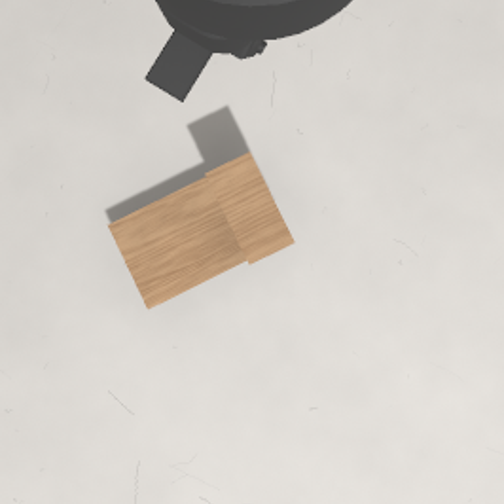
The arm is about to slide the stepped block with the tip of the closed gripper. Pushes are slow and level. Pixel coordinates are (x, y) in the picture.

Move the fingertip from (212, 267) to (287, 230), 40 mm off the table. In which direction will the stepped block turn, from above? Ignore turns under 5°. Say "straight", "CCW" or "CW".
CCW

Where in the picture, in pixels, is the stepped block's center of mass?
(220, 221)

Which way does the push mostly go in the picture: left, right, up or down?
right
